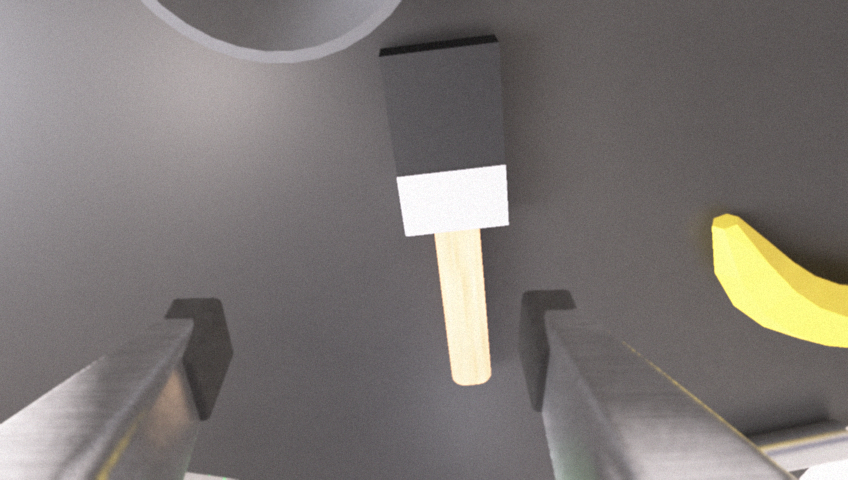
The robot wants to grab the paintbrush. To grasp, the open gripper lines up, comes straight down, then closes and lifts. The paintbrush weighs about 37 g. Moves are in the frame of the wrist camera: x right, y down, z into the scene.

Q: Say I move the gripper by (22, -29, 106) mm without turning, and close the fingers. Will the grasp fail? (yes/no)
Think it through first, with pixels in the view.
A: Open fingertips: (370, 218) and (532, 214)
Their height above the table: 6 mm
Way in: clear.
The fingers overlap it by 7 mm from their tips.
Width at the pads: 41 mm
Once gripped, the pads press on it head-on.
Weight: about 37 g
Center of mass: (454, 212), 2 mm horizontally from the middle of where it's gripped
The pads can hold that.
Answer: no
